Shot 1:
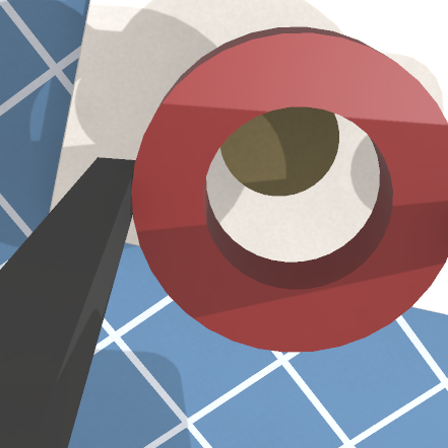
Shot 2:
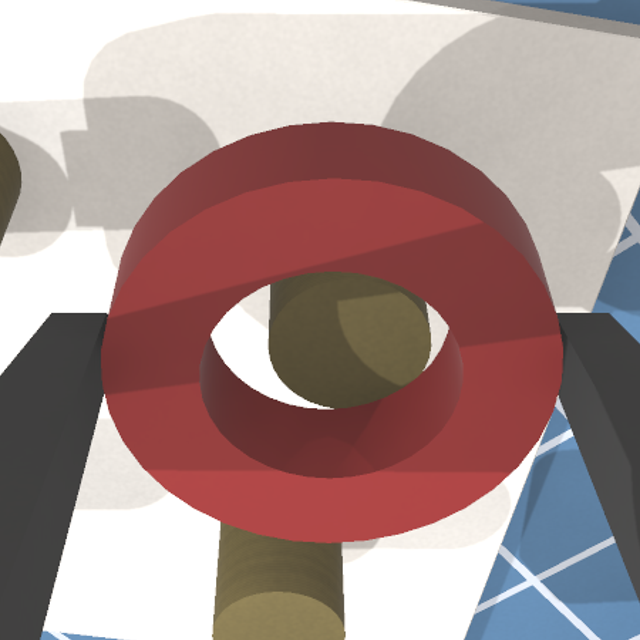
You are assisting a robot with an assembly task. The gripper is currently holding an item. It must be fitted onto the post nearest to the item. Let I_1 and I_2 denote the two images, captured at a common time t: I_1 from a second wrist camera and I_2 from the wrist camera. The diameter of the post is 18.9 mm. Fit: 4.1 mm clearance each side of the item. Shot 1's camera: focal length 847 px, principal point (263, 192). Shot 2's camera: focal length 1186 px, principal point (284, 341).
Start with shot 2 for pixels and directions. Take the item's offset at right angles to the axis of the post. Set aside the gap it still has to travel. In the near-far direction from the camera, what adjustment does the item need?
Move it farther from the camera.
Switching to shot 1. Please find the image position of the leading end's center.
(293, 180)
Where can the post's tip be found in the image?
(279, 138)
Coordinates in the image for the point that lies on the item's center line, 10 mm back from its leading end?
(297, 197)
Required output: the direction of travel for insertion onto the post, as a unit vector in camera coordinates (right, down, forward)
[-0.03, -0.26, 0.96]
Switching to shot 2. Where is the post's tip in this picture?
(349, 346)
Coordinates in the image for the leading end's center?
(328, 315)
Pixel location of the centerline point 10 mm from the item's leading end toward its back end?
(330, 370)
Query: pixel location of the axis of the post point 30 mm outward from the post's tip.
(359, 535)
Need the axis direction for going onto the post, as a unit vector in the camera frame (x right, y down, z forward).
[0.01, -0.60, 0.80]
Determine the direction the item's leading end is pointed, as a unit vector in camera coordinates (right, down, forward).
[0.01, -0.60, 0.80]
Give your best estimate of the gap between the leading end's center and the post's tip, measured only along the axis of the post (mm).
2.2
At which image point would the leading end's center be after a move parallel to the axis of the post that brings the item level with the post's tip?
(328, 303)
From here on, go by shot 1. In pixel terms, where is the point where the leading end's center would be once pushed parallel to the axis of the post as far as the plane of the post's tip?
(292, 176)
